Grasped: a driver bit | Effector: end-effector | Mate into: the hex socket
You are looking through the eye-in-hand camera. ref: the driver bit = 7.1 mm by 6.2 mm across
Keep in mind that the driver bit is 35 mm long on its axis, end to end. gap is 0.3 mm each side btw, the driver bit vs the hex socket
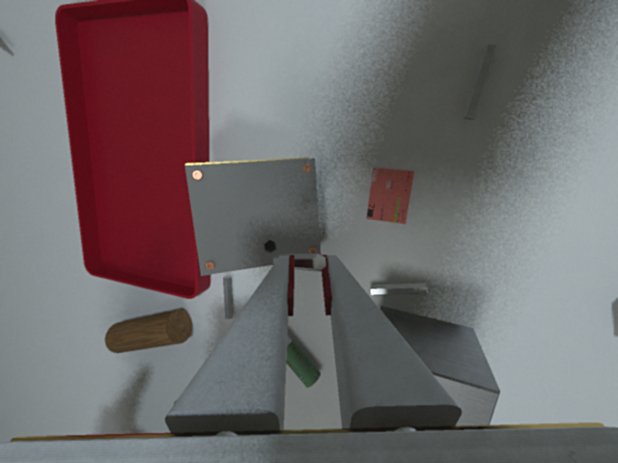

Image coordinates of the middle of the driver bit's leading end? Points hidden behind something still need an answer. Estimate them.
(278, 261)
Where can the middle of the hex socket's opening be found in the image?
(270, 246)
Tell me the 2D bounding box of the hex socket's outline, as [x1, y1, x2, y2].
[264, 240, 276, 252]
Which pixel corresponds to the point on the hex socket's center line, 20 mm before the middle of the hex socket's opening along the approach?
(276, 254)
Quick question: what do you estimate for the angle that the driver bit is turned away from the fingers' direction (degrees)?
47°
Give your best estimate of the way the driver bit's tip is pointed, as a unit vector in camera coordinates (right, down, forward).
[-0.54, 0.07, 0.84]
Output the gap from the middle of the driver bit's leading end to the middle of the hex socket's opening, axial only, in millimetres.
33 mm
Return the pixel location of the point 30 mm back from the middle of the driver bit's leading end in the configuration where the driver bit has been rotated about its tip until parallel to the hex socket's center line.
(292, 281)
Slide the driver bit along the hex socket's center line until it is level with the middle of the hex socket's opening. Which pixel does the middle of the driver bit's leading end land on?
(268, 246)
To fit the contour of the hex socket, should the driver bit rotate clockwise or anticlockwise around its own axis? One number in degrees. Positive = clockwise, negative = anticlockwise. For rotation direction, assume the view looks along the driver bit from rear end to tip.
-2
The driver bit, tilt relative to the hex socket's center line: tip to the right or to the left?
left
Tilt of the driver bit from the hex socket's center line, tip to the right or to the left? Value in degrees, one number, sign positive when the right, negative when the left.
-17
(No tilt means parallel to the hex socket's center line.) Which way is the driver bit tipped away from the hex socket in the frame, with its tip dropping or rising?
dropping
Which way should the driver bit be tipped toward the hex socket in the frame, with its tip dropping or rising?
rising
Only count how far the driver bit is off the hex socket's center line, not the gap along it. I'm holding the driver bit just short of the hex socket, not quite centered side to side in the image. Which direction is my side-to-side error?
Leftward.
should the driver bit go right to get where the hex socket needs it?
yes
